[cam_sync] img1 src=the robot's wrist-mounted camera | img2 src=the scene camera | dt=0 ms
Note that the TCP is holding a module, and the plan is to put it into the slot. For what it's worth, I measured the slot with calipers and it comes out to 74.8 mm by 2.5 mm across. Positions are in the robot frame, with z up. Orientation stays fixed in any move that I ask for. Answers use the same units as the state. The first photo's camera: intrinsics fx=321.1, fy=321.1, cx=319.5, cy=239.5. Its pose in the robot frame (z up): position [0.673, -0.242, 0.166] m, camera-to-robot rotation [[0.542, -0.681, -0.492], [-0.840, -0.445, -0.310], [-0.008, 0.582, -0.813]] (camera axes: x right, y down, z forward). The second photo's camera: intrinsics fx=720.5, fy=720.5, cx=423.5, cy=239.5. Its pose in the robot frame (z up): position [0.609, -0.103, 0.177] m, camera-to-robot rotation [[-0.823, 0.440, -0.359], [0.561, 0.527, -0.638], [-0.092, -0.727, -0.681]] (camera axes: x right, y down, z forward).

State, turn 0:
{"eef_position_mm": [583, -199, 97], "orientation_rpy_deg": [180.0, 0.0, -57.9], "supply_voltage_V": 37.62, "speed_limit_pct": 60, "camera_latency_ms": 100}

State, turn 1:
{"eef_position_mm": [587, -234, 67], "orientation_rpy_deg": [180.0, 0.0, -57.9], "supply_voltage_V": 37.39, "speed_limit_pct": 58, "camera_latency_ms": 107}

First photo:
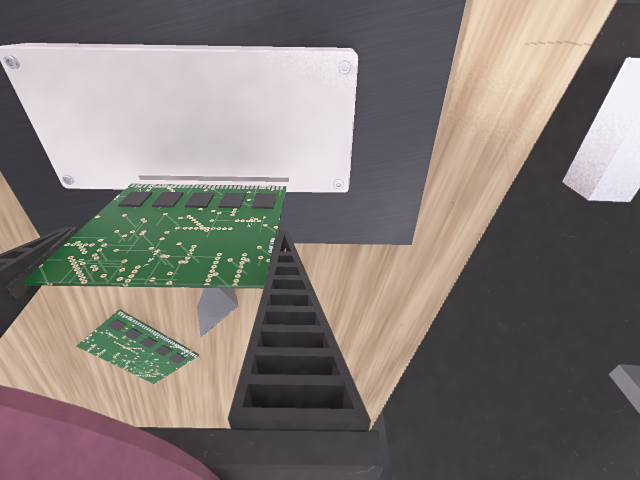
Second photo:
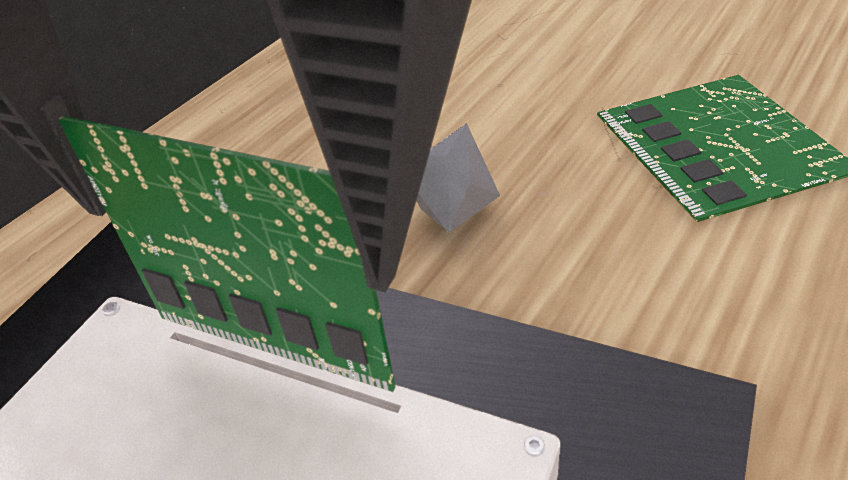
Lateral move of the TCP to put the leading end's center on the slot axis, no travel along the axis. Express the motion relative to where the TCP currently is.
[0, 0, 0]
